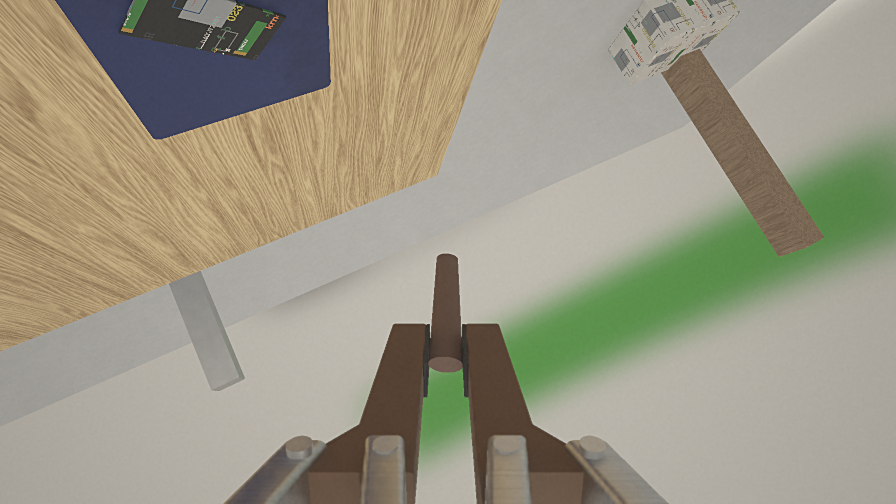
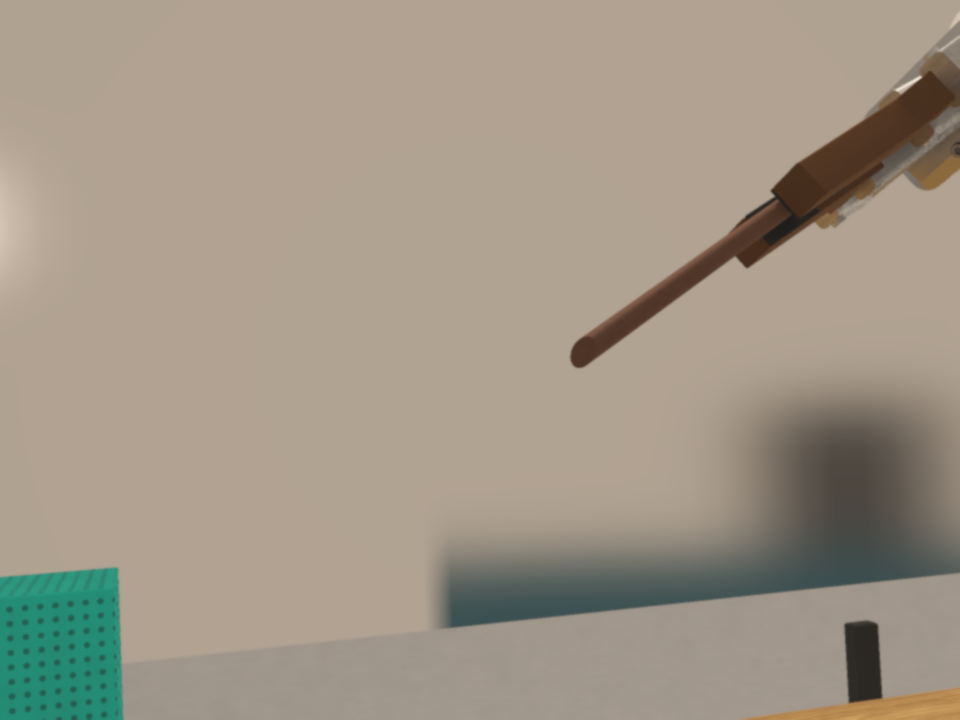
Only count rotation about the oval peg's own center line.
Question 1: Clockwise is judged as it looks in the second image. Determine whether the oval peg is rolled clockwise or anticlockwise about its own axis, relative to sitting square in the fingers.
Anticlockwise
